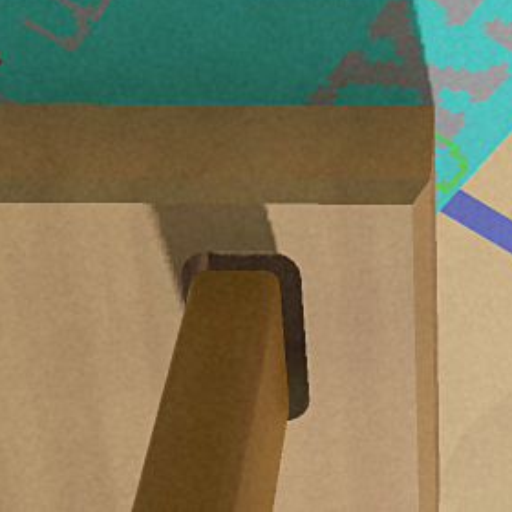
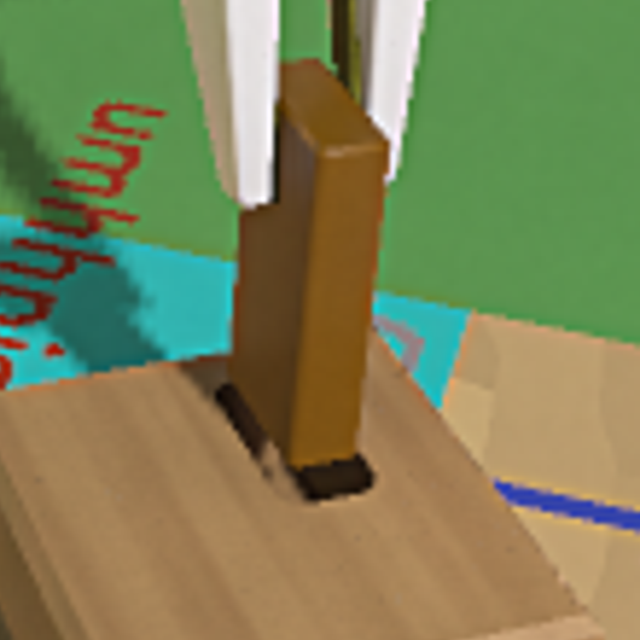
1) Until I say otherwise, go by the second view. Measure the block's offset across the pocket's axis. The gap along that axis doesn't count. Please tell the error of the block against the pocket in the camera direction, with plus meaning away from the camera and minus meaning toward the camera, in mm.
+1 mm
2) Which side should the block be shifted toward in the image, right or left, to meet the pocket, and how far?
Right, 1 mm
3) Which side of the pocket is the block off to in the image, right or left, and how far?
Left, 1 mm
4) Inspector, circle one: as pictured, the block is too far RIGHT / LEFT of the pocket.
Left
